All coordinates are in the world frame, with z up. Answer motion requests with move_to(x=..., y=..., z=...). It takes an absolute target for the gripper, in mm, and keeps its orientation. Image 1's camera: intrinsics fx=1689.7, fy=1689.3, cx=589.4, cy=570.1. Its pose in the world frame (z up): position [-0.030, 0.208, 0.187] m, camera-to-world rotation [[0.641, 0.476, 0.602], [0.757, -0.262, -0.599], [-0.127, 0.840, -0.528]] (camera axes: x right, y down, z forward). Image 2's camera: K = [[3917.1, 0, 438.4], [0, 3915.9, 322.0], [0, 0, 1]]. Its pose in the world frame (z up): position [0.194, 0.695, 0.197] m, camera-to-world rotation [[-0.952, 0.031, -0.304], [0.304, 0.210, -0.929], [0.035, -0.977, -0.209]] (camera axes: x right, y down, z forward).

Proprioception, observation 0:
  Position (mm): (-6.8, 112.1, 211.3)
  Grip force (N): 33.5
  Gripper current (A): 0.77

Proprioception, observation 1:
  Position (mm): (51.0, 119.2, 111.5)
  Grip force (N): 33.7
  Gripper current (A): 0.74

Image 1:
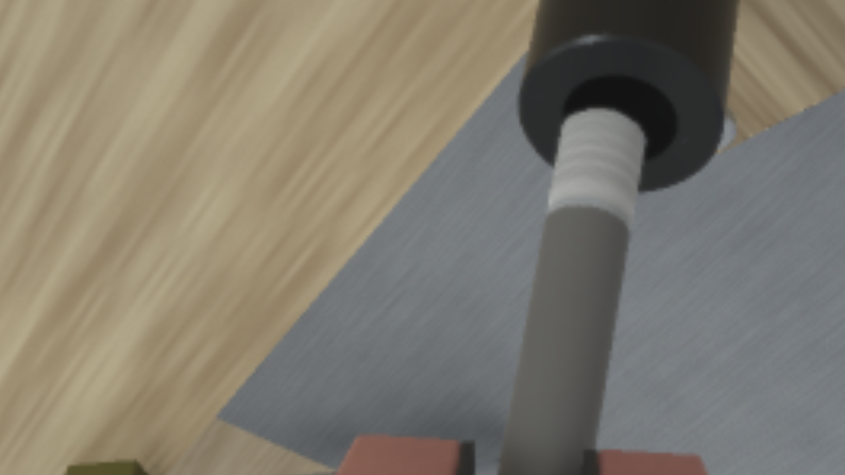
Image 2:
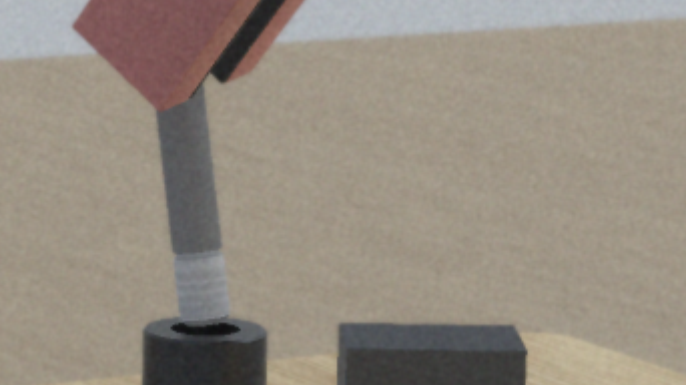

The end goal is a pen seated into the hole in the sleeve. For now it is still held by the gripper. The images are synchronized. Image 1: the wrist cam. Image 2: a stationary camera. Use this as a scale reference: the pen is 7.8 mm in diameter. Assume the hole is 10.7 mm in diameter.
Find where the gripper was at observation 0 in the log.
(-6.8, 112.1, 211.3)
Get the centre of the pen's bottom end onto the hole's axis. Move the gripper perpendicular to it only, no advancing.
move_to(x=51.4, y=120.6, z=111.5)
